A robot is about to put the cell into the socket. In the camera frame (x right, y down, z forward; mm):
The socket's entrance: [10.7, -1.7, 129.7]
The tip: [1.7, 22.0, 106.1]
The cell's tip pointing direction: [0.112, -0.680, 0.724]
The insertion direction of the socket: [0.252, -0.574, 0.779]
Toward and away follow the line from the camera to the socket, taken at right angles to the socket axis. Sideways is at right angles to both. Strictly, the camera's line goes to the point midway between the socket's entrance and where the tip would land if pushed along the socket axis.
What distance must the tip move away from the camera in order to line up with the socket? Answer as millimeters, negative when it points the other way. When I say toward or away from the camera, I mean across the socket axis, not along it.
-5.1

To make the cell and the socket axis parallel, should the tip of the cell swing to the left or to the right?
right

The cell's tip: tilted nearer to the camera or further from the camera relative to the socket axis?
nearer
